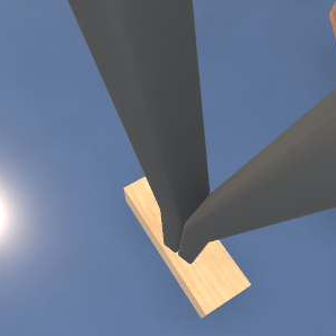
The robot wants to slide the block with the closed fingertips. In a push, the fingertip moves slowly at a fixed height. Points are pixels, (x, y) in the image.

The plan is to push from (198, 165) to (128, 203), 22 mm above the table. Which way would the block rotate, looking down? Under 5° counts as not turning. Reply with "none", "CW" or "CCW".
CCW
